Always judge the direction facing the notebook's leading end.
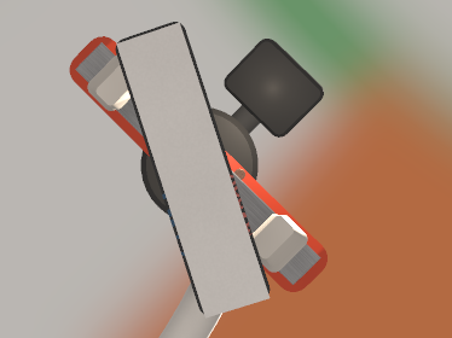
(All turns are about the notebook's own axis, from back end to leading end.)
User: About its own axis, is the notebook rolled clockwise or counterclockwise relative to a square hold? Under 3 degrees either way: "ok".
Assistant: clockwise

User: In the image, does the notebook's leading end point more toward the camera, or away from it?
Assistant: toward
